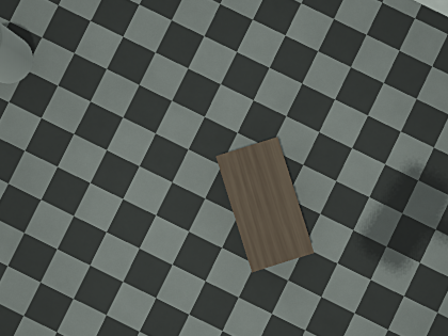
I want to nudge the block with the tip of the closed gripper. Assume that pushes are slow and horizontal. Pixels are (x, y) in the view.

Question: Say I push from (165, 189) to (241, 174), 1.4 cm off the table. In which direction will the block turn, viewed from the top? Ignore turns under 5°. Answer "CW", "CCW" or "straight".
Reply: CW
